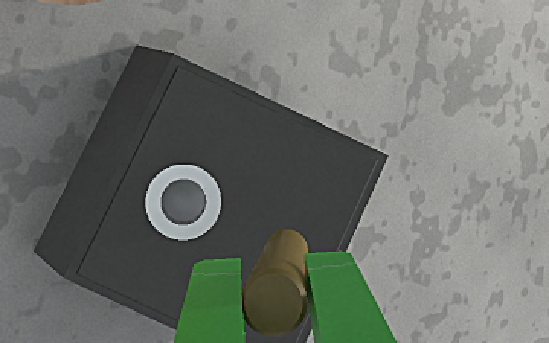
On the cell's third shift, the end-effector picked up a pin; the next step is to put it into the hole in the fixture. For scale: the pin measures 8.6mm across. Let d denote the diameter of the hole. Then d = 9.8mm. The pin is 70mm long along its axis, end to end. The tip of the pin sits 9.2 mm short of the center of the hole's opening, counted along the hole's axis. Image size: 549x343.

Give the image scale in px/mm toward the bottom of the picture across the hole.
4.7
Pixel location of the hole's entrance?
[183, 201]
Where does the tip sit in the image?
[286, 250]
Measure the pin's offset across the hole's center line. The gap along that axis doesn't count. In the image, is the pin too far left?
No
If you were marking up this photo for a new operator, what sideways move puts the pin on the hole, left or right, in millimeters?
Left, 21.3 mm
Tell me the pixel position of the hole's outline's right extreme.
[206, 201]
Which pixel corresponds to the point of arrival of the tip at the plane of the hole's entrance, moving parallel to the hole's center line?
[282, 246]
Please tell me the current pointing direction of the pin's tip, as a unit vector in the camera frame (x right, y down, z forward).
[0.03, 0.10, 0.99]
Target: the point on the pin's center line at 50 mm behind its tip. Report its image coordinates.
[278, 282]
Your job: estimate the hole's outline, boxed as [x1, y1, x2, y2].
[160, 179, 206, 224]
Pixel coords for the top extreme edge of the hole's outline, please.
[183, 179]
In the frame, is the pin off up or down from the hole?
down
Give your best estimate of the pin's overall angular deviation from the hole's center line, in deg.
8 deg
